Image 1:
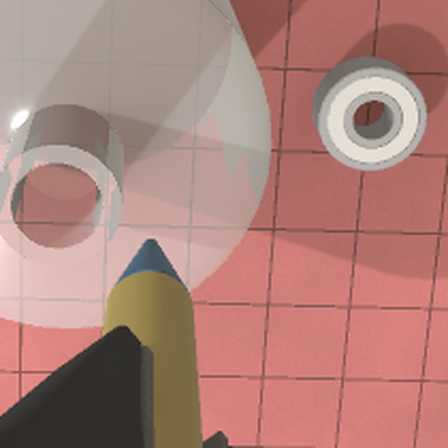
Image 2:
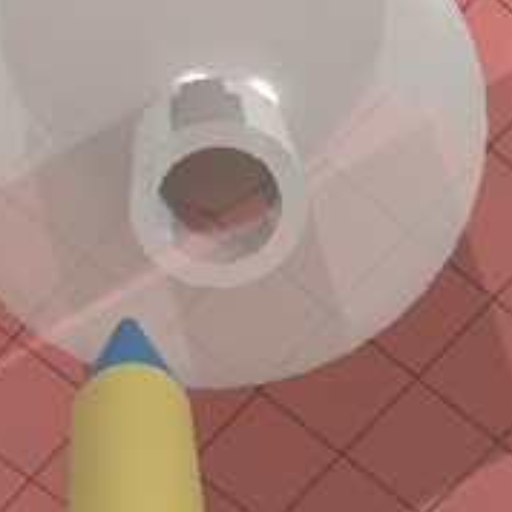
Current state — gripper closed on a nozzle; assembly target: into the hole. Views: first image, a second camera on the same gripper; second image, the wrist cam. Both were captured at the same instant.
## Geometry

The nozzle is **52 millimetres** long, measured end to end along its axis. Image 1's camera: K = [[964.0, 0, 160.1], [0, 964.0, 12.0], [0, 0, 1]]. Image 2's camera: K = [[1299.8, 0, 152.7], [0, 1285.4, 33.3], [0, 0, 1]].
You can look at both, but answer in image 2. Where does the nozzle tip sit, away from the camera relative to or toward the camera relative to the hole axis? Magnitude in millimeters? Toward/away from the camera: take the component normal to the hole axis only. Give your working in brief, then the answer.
Image 2: leading end at (127, 326), hole at (218, 205)
Image 1: leading end at (150, 245), hole at (56, 206)
Let g be the gap along the axis, d the offset away from image 2's camera, and s the offset to the right in image 2
s ≈ -9.4 mm
In image 2 it looks 10.2 mm out along the axis: 0.36 g + 0.93 d + 0.09 s = 10.2
In image 1 it looks 2.8 mm out along the axis: 0.43 g - 0.71 d - 0.56 s = 2.8
Solving: g = 8.5 mm, d = 8.6 mm
Final answer: away, 8.6 mm
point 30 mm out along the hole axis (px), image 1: (33, 327)
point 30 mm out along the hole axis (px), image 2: (238, 342)
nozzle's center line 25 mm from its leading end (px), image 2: (133, 471)
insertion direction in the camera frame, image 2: [0.00, -0.23, 0.97]
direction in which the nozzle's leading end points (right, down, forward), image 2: [-0.04, -0.23, 0.97]
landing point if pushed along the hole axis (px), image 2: (129, 289)
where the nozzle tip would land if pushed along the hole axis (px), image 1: (150, 216)
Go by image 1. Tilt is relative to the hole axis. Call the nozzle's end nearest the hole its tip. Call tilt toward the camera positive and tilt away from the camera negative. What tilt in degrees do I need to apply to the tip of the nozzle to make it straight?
+2°
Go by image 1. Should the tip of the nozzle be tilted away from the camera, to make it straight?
No
